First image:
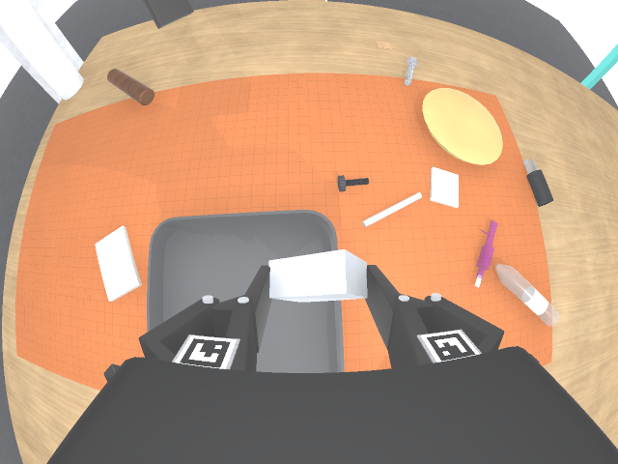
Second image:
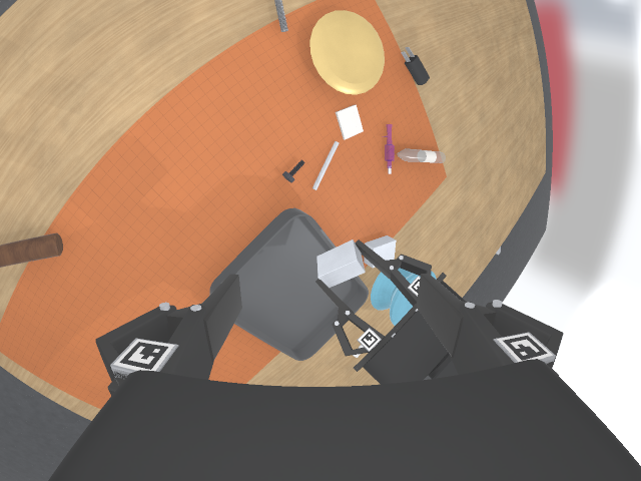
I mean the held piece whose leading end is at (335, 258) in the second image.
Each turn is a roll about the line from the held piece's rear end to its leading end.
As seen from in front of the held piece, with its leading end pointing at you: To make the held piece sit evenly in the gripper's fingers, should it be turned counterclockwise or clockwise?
counterclockwise
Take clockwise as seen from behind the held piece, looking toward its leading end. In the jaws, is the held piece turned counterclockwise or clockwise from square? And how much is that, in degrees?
counterclockwise, 30.9 deg
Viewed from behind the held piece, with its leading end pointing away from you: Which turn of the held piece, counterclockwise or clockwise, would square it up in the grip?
clockwise
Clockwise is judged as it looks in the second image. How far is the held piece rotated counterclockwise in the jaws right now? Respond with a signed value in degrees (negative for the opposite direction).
-30.9
